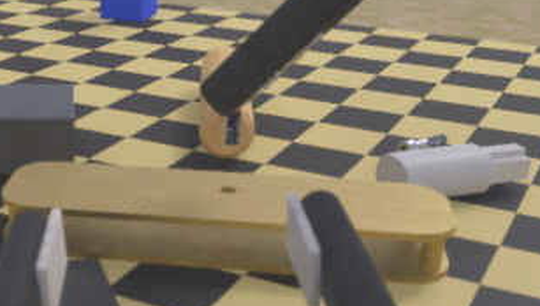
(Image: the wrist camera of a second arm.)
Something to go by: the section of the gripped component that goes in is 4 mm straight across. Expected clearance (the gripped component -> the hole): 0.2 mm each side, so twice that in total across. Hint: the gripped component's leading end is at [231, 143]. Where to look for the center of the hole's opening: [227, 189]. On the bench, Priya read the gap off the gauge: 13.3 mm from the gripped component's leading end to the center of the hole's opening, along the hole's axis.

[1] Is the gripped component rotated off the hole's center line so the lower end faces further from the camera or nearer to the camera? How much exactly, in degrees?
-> Hard to tell from this view: somewhere between 24° nearer and 6° further. I'd look again from closer, or from another side.
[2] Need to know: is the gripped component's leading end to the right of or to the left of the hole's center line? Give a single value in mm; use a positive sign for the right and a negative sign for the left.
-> 0.3
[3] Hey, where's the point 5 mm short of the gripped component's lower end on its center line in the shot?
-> [233, 125]
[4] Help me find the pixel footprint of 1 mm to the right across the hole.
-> 3.7
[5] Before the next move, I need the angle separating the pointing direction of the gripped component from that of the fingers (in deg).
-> 42°
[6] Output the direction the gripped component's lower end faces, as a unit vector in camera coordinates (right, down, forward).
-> [0.01, 0.89, 0.46]
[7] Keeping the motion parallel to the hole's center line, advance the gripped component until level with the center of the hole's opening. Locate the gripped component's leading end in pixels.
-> [228, 190]
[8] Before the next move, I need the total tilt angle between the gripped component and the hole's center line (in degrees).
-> 1°
